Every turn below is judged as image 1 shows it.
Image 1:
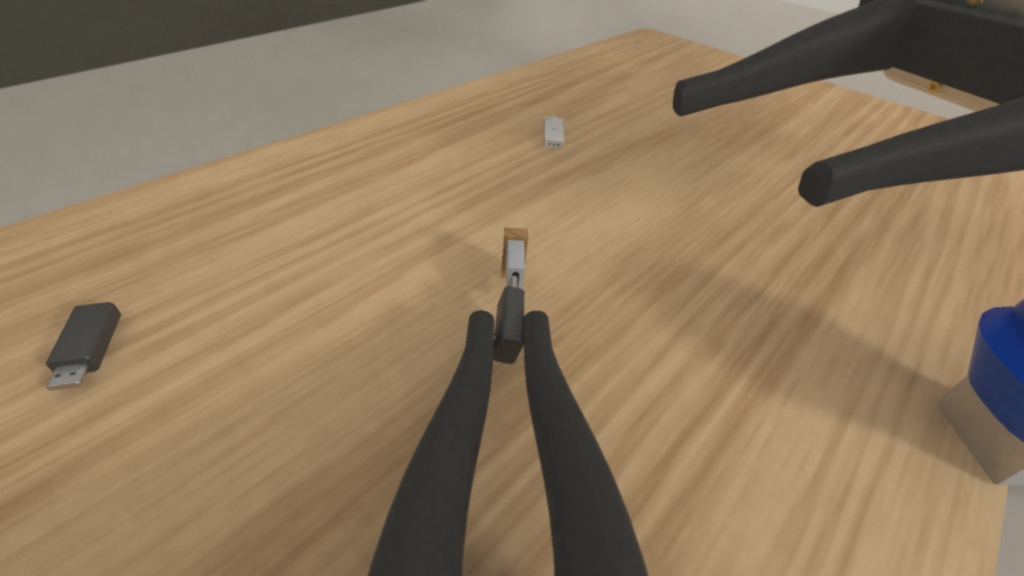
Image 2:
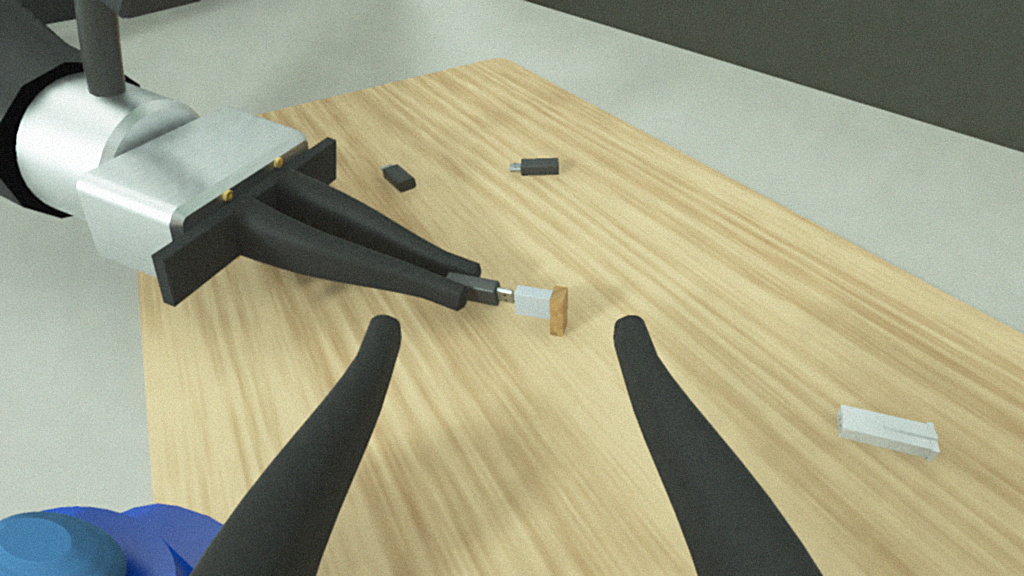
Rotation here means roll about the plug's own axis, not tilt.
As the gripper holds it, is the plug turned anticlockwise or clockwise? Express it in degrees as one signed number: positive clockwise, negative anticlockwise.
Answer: 17
